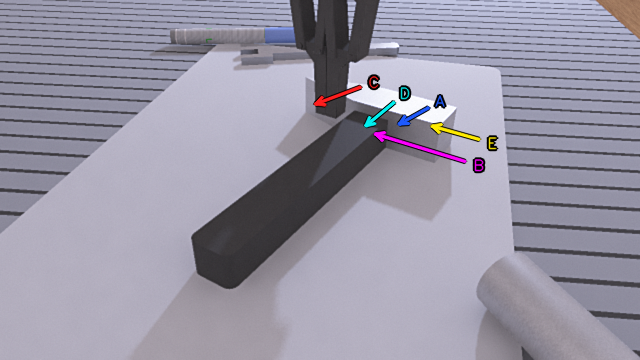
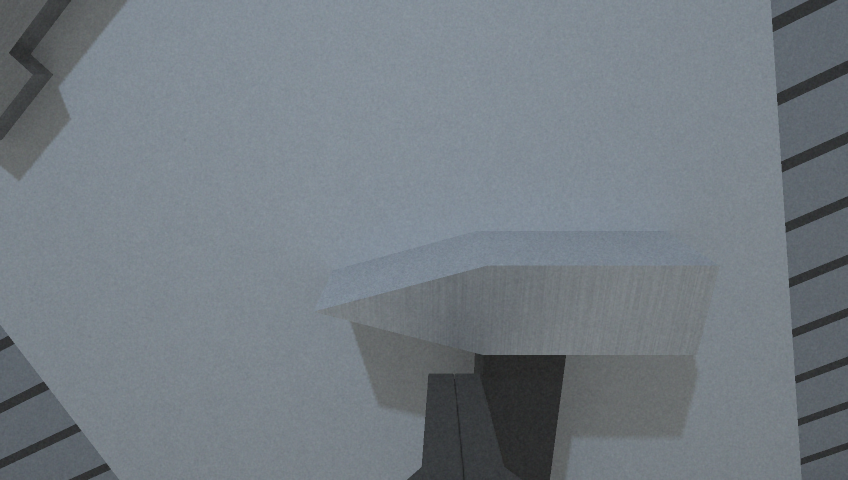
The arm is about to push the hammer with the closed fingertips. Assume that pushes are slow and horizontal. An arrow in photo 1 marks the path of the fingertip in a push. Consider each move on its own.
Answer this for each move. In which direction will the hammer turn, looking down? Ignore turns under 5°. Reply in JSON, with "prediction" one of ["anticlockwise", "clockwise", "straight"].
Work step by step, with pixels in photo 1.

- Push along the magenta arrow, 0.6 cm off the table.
Center of mass: [379, 122]
Path: [464, 161] to [375, 134]
Looking along the push, its line passes 0.1 cm left of the center of mass.
That leaves almost no lever to turn it.
Answer: {"prediction": "straight"}

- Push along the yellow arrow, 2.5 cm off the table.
Center of mass: [379, 122]
Path: [478, 139] to [432, 126]
The line of the push goes through the center of mass.
That leaves almost no lever to turn it.
Answer: {"prediction": "straight"}
